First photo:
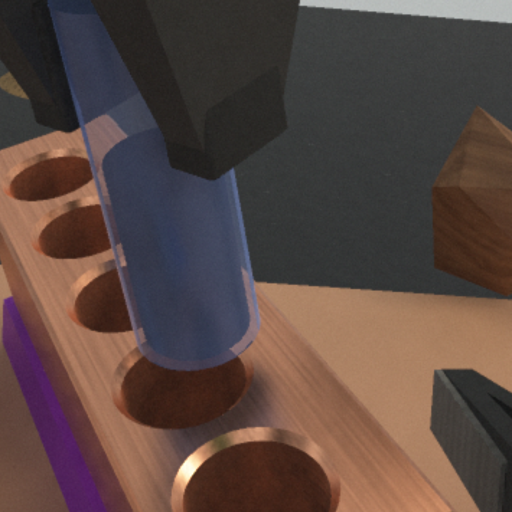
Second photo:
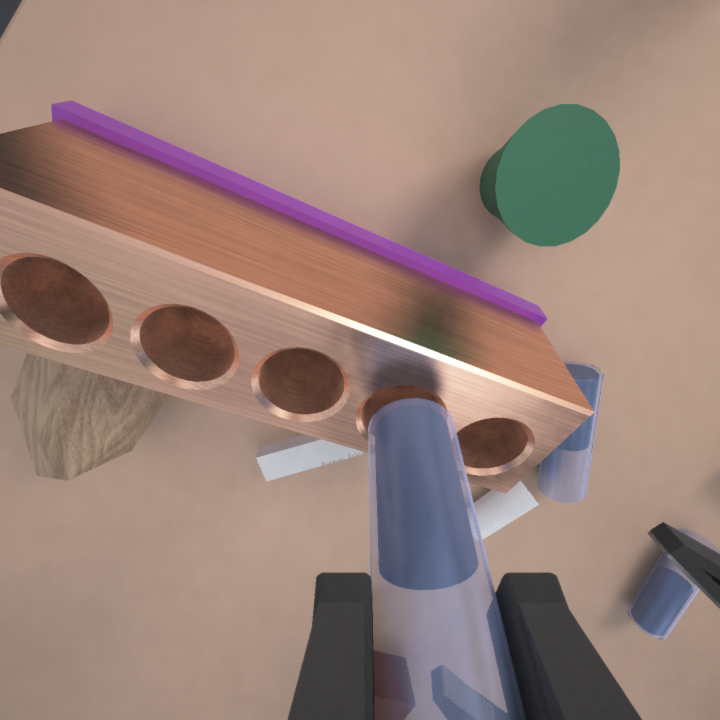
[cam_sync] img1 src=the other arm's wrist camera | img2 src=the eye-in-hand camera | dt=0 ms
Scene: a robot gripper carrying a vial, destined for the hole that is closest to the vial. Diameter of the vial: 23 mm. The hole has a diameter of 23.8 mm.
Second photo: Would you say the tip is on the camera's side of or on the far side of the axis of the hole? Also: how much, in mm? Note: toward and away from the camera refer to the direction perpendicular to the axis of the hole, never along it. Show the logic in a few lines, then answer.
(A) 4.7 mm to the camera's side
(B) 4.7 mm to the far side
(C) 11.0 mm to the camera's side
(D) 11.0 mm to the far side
The second photo: tip at [410, 427], hole at [401, 419]
The first photo: tip at [198, 331], hole at [181, 376]
Let g be the gap along the axis, d the offset away from the second photo's camera, and s the offset to the right in the second photo
s ≈ 2.3 mm
In the second photo it looks 2.2 mm out along the axis: 0.71 g + 0.7 d - 0.01 s = 2.2
In the first photo it looks 7.0 mm out along the axis: 0.75 g - 0.47 d - 0.46 s = 7.0
Solving: g = 7.8 mm, d = -4.7 mm
So: A
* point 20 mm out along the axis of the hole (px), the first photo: [161, 291]
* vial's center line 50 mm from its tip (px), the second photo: [436, 636]
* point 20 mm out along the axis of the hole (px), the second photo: [407, 476]
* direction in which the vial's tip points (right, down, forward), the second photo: [0.00, -0.61, 0.79]
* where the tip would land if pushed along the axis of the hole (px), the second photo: [408, 407]
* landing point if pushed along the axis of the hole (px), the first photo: [205, 363]
